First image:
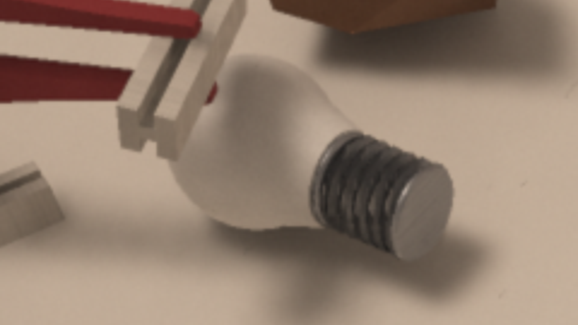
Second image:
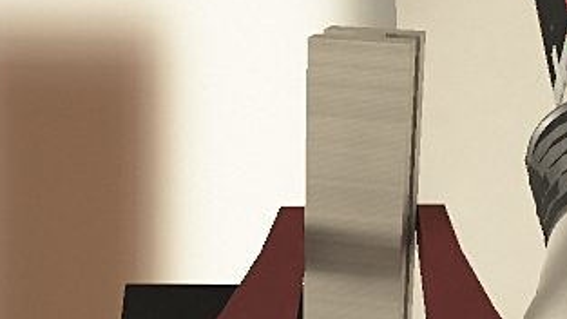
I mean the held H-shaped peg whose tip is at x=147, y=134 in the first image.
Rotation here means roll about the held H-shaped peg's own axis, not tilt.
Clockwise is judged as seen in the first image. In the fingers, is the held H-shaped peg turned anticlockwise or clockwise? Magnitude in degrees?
11 degrees clockwise
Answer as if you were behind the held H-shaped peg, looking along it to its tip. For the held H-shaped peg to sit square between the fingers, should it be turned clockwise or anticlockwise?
clockwise
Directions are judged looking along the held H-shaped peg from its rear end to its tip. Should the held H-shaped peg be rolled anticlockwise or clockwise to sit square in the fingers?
clockwise
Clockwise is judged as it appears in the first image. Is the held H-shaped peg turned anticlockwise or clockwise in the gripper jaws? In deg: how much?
11 degrees clockwise
